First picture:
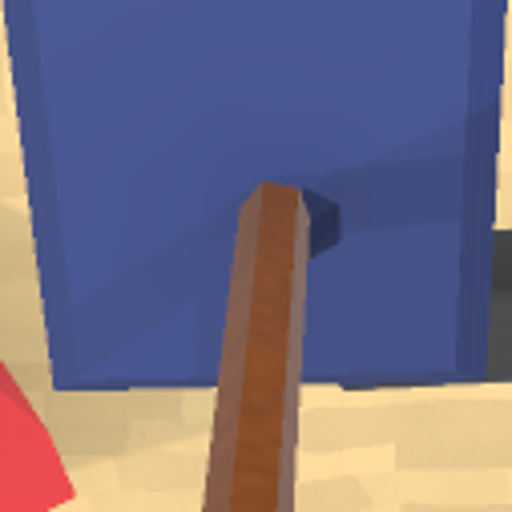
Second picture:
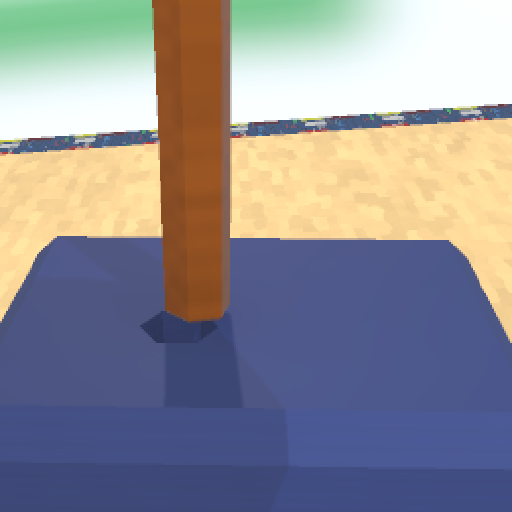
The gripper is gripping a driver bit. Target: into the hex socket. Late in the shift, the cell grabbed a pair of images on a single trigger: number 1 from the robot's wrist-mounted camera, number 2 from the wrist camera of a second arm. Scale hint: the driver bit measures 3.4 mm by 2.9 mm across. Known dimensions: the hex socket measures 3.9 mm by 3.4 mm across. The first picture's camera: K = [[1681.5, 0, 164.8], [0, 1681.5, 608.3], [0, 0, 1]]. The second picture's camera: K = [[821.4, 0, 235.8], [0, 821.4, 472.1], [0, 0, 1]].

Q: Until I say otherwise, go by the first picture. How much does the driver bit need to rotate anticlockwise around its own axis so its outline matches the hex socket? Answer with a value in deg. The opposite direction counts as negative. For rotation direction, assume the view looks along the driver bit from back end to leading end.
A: -17

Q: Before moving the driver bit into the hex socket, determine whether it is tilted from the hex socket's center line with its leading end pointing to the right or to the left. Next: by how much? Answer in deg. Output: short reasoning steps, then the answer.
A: Leading end at [275, 210]
20 mm back along its center line: [253, 446]
If it were straight, that would be at [265, 447]
The difference has a component of 11.7 px to the left
At about 25.97 px/mm, that's 11.7 / 25.97 = 0.5 mm
Its back end leans asin(0.5 / 20) = 1° that way, so its leading end points to the right
Answer: 1° right

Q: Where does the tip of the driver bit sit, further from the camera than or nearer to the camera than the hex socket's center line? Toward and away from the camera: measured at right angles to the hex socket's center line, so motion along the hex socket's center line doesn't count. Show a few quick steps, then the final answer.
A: The first picture: leading end at [275, 210], hex socket at [304, 225]
The second picture: leading end at [198, 310], hex socket at [178, 326]
Let g be the gap along the axis, d the offset away from the first picture's camera, and s the offset to the right in the first picture
s ≈ -1.4 mm
In the first picture it looks -0.7 mm out along the axis: 0.45 g + 0.89 d + 0.02 s = -0.7
In the second picture it looks 0.7 mm out along the axis: 0.89 g + 0.06 d - 0.45 s = 0.7
Solving: g = 0.1 mm, d = -0.8 mm
Answer: Nearer

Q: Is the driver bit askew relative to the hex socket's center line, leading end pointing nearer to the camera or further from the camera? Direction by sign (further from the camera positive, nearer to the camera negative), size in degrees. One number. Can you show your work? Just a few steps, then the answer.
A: If it were straight, the driver bit would be seen about 26° from end-on
It's seen about 26° from end-on
Its back end leans 26 - 26 = 0°
Answer: 0
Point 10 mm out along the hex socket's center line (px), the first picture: [303, 331]
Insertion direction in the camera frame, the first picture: [0.07, -0.64, 0.77]
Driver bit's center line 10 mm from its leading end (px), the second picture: [194, 99]
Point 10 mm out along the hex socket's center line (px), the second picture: [169, 112]
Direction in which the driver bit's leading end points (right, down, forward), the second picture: [-0.01, 0.81, 0.58]
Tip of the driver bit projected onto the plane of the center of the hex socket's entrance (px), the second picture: [198, 314]
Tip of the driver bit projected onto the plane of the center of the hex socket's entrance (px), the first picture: [275, 208]
